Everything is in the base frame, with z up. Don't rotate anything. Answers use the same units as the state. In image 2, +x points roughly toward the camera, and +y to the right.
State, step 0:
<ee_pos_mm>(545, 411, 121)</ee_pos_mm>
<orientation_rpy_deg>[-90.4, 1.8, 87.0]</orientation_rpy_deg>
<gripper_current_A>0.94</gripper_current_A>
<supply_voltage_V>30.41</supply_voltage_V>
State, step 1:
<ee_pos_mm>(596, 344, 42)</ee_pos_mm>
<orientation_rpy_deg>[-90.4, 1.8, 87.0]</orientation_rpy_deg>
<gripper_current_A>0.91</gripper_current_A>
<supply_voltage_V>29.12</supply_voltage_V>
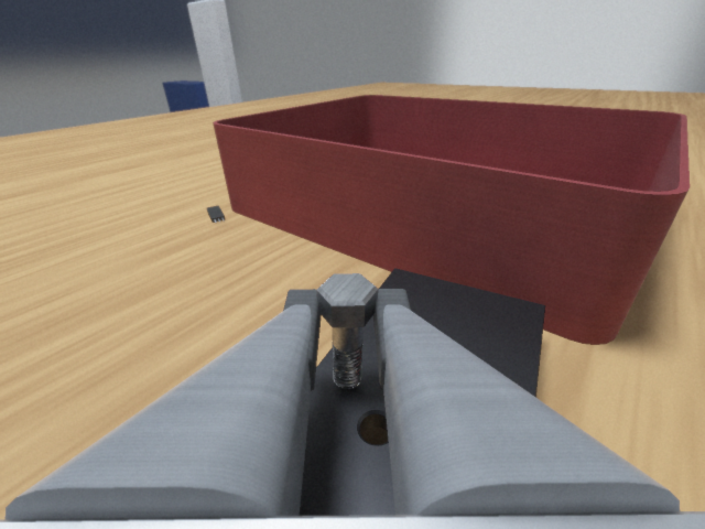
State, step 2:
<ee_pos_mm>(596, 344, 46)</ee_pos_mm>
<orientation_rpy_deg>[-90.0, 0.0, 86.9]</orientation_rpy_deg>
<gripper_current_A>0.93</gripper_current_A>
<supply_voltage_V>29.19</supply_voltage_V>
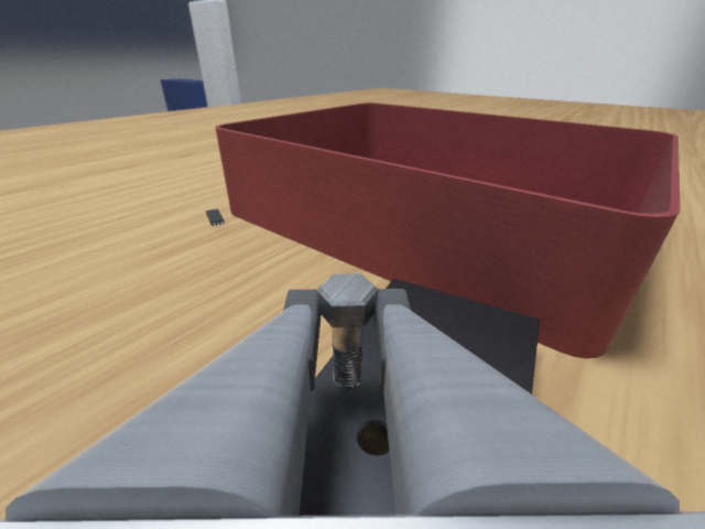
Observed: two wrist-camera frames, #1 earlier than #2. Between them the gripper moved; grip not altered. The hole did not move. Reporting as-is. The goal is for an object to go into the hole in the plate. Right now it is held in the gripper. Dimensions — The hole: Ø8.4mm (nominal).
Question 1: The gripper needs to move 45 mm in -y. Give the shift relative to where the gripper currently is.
(0, -45, 0)
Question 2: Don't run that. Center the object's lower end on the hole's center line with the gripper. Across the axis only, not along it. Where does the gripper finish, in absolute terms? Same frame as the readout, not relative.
(610, 350, 46)
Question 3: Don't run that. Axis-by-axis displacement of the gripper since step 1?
(0, 0, 4)
